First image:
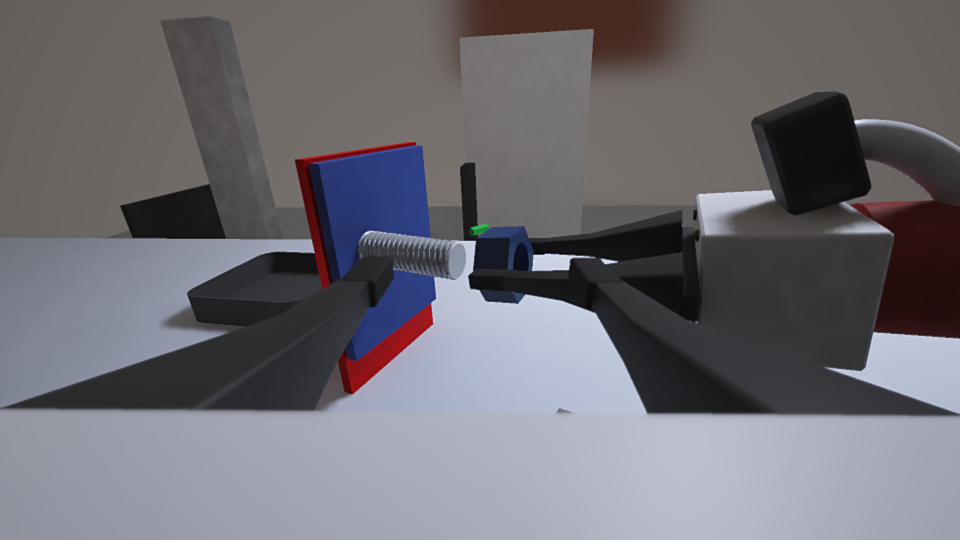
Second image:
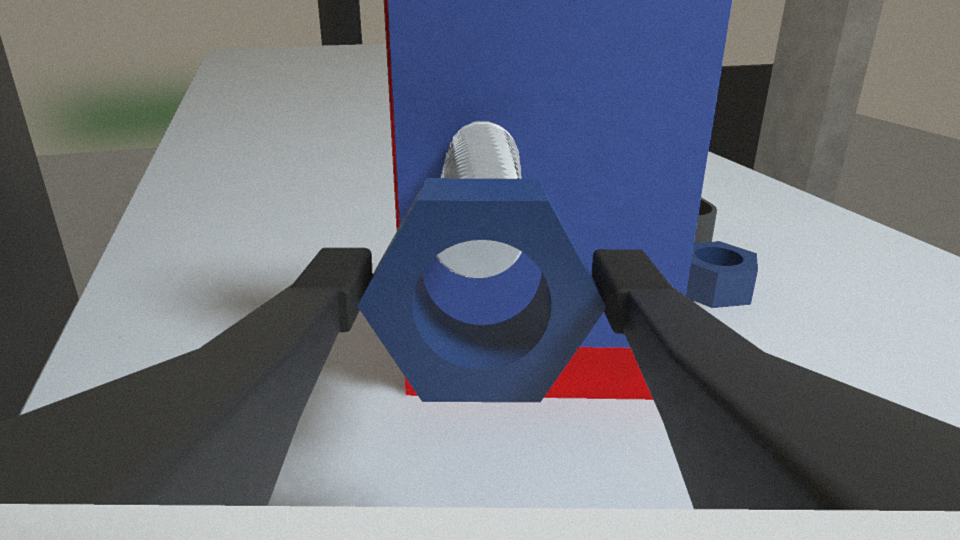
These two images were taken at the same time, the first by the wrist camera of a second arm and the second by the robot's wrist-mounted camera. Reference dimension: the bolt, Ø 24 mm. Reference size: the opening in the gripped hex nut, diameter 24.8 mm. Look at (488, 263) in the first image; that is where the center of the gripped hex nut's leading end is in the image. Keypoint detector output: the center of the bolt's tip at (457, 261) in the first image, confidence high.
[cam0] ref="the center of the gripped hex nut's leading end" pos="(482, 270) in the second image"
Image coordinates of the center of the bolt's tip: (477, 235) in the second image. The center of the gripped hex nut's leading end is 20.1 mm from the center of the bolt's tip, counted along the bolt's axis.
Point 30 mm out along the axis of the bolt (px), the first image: (503, 268)
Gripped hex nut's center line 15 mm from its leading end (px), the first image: (512, 264)
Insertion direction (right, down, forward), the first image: [-0.89, -0.14, 0.42]
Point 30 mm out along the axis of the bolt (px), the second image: (473, 294)
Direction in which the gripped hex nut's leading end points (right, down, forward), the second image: [0.01, -0.32, 0.95]
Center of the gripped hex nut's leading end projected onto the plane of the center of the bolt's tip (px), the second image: (483, 233)
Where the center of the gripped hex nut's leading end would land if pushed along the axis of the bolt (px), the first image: (458, 259)
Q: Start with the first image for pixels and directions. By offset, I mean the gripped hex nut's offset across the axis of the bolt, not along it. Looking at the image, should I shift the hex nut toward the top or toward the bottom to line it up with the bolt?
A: Shift it toward the bottom of the image.
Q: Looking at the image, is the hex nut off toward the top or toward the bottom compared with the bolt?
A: It's off toward the top of the image.
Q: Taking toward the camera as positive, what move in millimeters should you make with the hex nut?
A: 1.1 mm
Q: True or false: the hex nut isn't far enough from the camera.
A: False
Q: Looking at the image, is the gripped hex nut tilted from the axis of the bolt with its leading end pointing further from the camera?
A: Yes
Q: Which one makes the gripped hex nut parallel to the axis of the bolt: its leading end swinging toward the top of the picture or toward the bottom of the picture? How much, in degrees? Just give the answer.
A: 7° up
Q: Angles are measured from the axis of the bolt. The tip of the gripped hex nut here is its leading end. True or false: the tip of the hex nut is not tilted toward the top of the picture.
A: True
